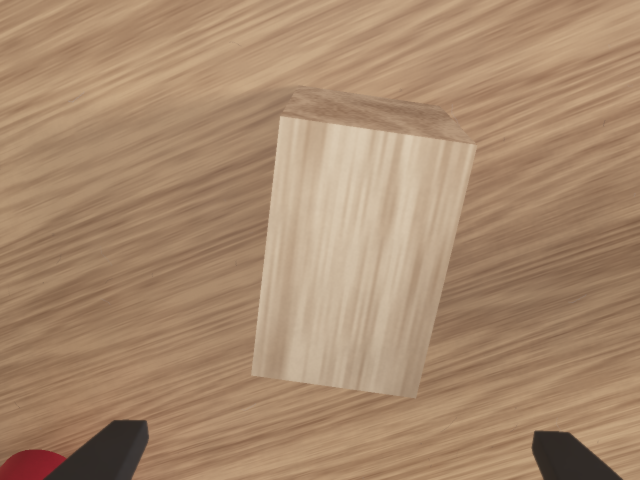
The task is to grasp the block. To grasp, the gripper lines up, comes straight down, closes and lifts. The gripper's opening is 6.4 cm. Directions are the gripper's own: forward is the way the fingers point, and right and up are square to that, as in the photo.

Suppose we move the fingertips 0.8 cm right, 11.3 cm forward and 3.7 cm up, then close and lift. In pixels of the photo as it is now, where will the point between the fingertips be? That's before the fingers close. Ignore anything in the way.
(366, 105)

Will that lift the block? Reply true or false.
false

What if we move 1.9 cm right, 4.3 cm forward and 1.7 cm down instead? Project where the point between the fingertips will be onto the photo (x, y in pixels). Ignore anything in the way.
(416, 375)

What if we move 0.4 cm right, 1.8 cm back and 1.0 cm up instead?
(367, 464)

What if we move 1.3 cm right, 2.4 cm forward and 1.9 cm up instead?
(407, 269)

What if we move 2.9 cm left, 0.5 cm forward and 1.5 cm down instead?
(179, 475)

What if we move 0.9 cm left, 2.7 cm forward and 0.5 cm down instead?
(298, 366)

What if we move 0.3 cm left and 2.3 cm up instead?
(317, 313)
